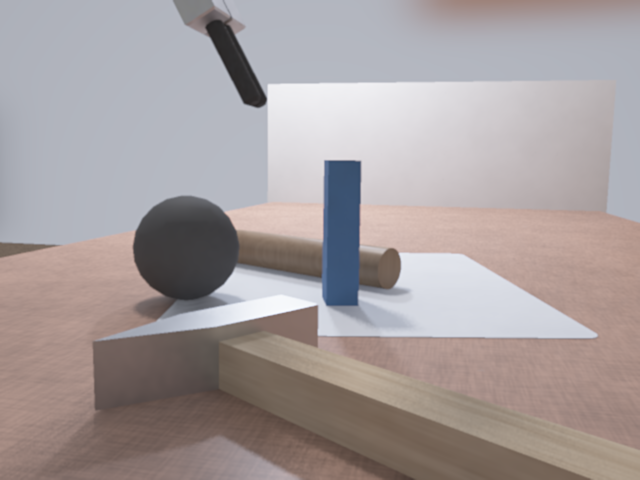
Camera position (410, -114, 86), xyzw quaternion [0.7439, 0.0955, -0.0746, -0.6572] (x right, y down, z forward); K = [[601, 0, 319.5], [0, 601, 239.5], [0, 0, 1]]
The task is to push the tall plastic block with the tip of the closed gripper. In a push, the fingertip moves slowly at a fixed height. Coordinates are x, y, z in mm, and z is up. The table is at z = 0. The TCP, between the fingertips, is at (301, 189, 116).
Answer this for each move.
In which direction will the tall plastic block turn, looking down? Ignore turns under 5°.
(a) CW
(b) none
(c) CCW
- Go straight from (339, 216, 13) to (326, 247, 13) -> a
